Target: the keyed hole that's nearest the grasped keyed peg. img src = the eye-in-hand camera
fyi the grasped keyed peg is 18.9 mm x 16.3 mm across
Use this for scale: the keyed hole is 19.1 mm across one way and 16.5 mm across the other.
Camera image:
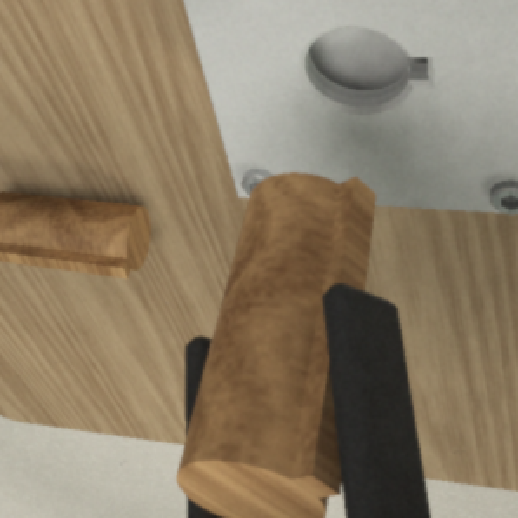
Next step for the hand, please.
Roll the grasped keyed peg 34° clockwise, as seen from its rear end. Move the grasped keyed peg 3 mm right and 4 mm to the near side. Then guide it straight in.
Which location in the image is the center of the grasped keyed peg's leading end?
[305, 212]
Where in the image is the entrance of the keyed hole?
[355, 72]
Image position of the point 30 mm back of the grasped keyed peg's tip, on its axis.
[266, 412]
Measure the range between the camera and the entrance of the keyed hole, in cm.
13.3 cm
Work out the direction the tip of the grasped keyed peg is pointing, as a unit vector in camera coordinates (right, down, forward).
[0.25, -0.68, 0.69]
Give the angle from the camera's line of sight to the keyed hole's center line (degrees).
41°
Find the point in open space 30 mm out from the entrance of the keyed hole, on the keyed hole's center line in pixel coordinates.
[326, 219]
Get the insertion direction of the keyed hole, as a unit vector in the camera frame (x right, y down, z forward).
[0.27, -0.68, 0.68]
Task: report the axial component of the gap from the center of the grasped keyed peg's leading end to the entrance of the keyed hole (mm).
26 mm
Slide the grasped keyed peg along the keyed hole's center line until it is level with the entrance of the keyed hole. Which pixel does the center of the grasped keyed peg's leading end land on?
[333, 86]
